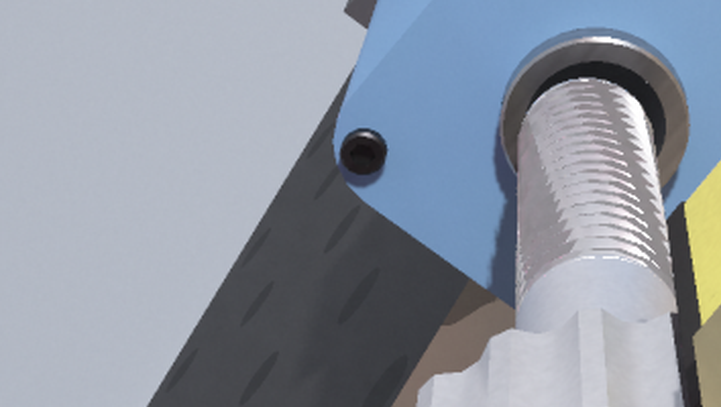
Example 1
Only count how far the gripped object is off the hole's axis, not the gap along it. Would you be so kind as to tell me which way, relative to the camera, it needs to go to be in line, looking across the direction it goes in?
Away from the camera
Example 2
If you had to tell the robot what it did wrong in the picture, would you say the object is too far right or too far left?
I'd say it's too far left.
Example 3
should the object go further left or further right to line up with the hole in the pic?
further right
